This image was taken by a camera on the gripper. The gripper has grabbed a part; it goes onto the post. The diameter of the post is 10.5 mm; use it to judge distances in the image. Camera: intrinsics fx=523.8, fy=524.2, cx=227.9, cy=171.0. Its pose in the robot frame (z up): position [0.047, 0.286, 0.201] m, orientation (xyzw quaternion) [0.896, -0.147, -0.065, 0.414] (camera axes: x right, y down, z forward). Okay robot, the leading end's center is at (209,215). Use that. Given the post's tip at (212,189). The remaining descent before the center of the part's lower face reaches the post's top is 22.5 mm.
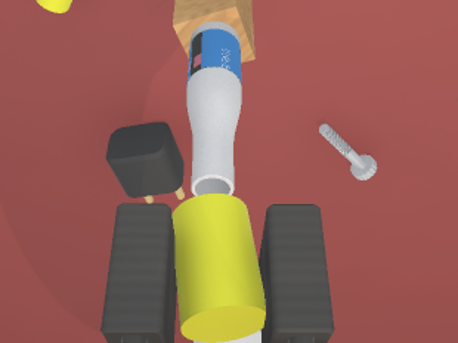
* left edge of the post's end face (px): (191,189)
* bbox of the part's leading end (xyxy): [171, 192, 247, 236]
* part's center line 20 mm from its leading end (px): (224,317)
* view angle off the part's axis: 56 degrees
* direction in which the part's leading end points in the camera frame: [-0.14, -0.77, 0.62]
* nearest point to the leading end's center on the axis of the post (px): (211,271)
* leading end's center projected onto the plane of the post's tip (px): (211,129)

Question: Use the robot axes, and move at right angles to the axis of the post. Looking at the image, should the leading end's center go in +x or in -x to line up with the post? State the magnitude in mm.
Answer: -x, 7 mm

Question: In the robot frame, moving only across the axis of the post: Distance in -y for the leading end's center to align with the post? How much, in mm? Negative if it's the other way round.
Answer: 20

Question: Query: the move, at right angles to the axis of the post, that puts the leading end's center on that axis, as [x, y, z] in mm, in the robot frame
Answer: [-6.8, -19.5, 0.0]

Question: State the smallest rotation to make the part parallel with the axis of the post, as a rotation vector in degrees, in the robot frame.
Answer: [-4, -7, 0]

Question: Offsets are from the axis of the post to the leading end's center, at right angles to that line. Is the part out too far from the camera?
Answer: No

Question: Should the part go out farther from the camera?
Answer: Yes

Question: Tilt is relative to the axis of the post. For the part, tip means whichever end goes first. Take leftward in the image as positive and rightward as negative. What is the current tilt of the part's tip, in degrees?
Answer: 8°

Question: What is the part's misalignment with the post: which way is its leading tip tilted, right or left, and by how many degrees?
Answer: Left, 8 degrees
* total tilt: 8 degrees
